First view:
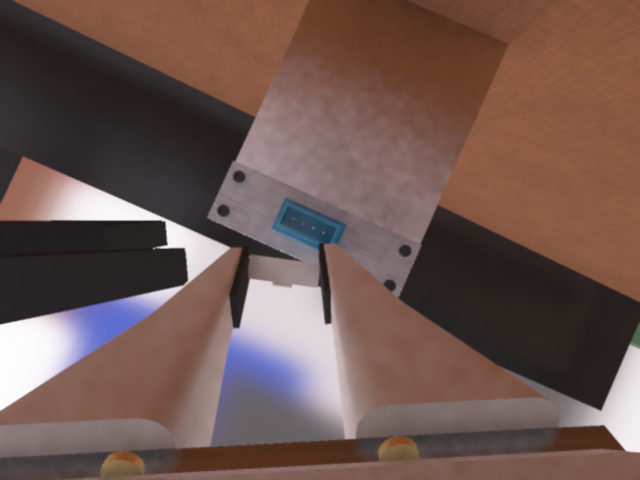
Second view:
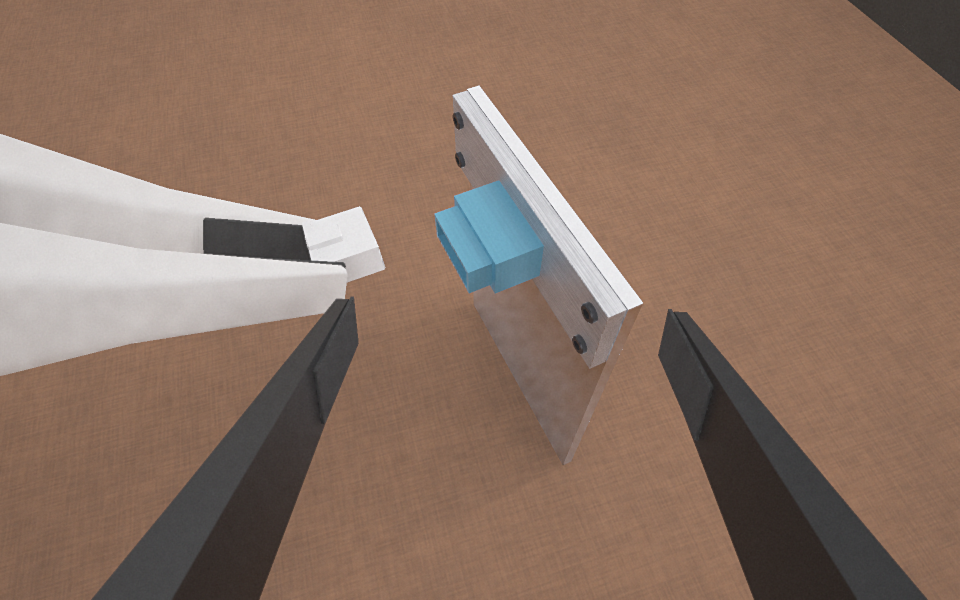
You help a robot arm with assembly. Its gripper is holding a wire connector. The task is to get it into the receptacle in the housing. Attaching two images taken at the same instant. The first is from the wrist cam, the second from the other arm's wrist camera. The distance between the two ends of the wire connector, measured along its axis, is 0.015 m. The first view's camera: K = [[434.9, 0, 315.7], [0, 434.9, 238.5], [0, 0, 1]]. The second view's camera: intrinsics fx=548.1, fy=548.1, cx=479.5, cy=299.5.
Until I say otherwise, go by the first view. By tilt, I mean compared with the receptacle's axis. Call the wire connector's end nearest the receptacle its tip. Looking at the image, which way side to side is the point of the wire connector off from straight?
Left
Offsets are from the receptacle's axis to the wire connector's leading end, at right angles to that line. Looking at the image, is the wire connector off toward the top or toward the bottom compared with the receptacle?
It's off toward the bottom of the image.
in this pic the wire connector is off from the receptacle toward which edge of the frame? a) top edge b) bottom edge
b
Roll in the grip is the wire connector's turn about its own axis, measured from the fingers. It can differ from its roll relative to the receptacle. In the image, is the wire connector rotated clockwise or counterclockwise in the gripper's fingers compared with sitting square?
clockwise
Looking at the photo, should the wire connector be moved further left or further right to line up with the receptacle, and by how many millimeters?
Further right, 6.9 mm
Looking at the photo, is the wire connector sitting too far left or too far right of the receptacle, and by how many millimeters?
Too far left, 6.9 mm
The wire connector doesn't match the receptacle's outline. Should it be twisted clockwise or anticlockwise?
clockwise
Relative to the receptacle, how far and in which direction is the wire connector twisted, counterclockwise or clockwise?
It's twisted 17° counterclockwise.
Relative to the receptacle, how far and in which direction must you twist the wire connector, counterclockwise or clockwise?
Twist it 17° clockwise.
